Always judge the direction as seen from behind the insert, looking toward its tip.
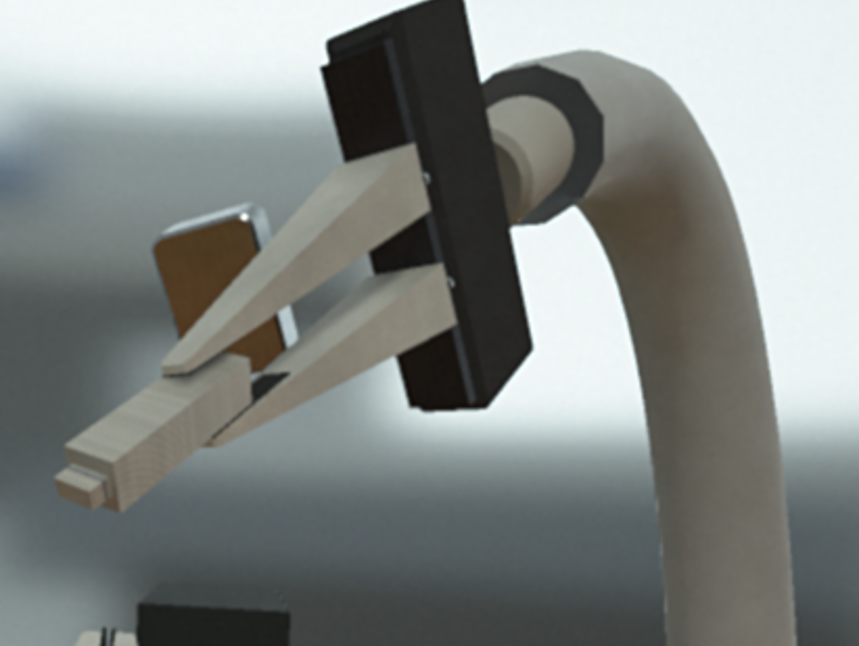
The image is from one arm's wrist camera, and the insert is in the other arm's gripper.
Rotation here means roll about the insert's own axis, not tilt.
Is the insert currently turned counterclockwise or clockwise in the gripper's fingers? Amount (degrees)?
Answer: 18° counterclockwise
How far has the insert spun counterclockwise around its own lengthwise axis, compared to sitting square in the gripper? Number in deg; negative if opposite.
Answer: 18
